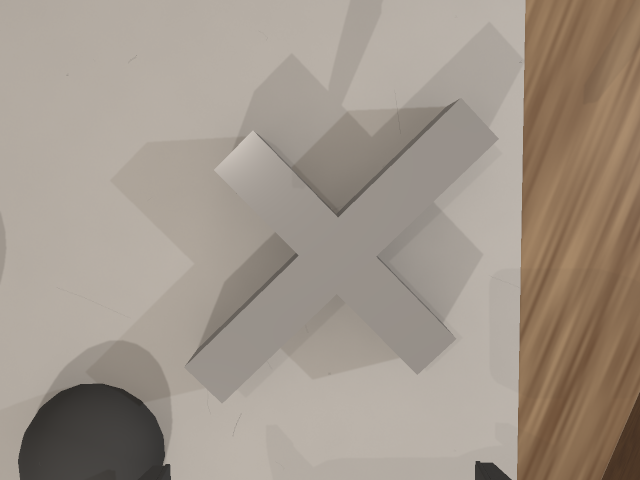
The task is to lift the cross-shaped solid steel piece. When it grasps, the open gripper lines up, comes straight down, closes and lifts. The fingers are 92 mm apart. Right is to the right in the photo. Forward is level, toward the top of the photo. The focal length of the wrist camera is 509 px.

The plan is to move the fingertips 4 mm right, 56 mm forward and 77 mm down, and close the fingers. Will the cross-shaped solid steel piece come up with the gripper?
Yes
